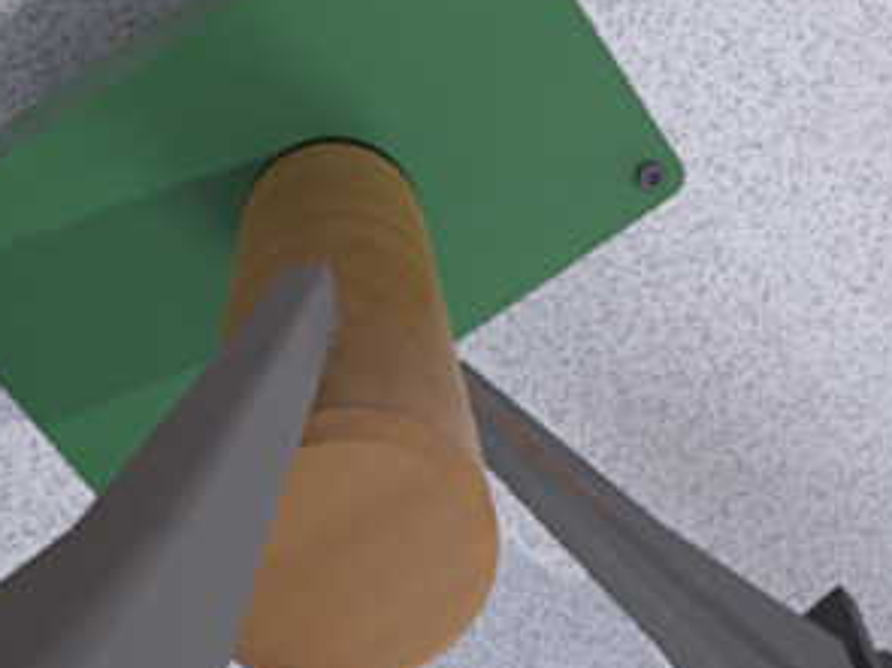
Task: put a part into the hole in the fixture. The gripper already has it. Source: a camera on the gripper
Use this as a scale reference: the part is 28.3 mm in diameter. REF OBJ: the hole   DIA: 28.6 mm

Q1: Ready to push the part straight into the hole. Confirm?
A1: Yes. It's lined up and straight, so slide it straight in.
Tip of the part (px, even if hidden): (332, 226)
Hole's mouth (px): (332, 221)
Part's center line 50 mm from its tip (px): (336, 357)
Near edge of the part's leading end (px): (330, 152)
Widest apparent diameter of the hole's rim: 179 px
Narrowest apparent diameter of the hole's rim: 168 px
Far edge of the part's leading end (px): (335, 297)
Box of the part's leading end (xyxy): [255, 152, 408, 297]
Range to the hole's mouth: 20.9 cm
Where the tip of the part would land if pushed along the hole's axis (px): (332, 221)
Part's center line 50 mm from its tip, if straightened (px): (336, 357)
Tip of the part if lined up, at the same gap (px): (332, 226)
